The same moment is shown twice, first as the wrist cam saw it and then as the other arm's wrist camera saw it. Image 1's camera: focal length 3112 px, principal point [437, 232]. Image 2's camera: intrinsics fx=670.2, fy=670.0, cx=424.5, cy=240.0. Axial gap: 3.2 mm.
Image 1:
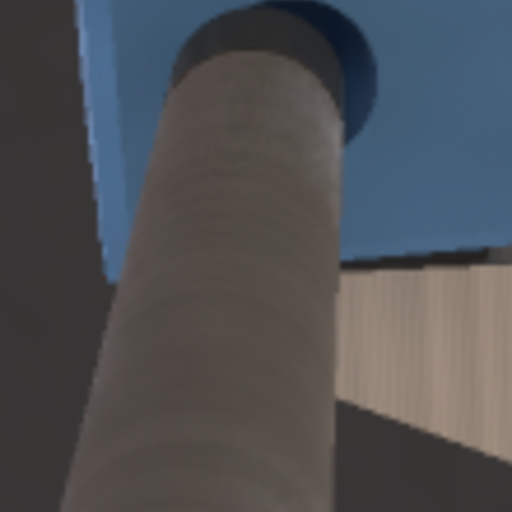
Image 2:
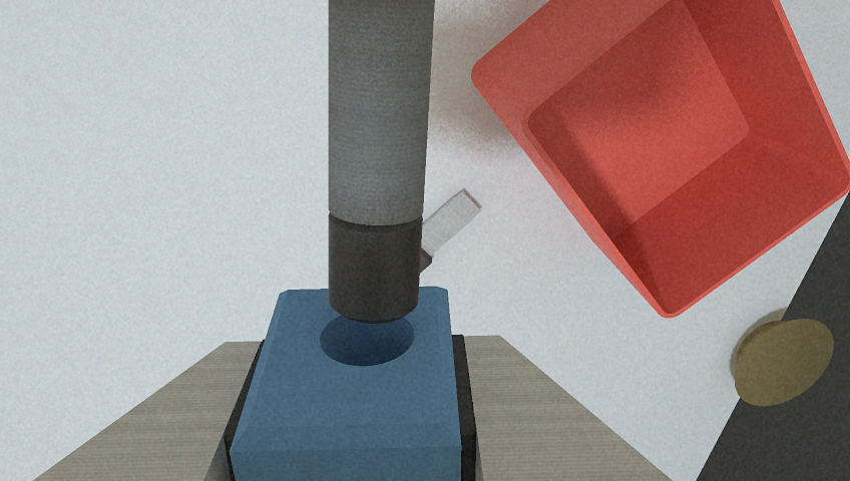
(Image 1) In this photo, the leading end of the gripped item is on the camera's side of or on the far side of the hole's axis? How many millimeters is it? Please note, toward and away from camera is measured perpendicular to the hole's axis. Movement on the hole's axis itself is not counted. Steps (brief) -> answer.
Image 1: leading end at [257, 88], hole at [288, 83]
Image 2: leading end at [373, 305], hole at [367, 335]
Let g be the gap along the axis, d the offset away from image 1's camera, and s the offset to the right in image 1
s ≈ -2.1 mm
In image 1 it looks -0.3 mm out along the axis: 0.32 g + 0.95 d + 0.01 s = -0.3
In image 2 it looks 3.9 mm out along the axis: 0.8 g - 0.07 d - 0.59 s = 3.9
Solving: g = 3.2 mm, d = -1.4 mm
Answer: camera's side, 1.4 mm
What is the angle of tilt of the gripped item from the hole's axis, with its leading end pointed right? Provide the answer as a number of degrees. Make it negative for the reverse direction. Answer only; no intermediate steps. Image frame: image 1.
6
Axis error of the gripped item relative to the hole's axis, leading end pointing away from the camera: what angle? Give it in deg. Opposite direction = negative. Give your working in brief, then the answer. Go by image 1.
If it were straight, the gripped item would be seen about 19° from end-on
It's seen about 14° from end-on
Its back end leans 19 - 14 = 5° towards the camera, so its leading end points away from the camera
Answer: 5
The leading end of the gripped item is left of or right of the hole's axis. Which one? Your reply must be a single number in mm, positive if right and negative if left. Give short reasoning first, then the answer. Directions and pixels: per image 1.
Leading end at [257, 88], hole at [288, 83]
Gap along the axis ≈ 3.2 mm
Pushed straight in, it lands at [253, 74]
Its miss has a component of 30.5 px left
Scale that way ≈ 14.34 px/mm
Offset = 30.5 / 14.34 = 2.1 mm
Answer: -2.1
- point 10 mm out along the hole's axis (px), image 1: [303, 128]
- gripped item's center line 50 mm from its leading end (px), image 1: [225, 317]
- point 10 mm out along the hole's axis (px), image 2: [362, 271]
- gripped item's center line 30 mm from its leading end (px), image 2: [379, 78]
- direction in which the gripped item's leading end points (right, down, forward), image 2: [-0.05, 0.93, 0.37]
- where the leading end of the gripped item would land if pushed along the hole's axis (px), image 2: [374, 325]
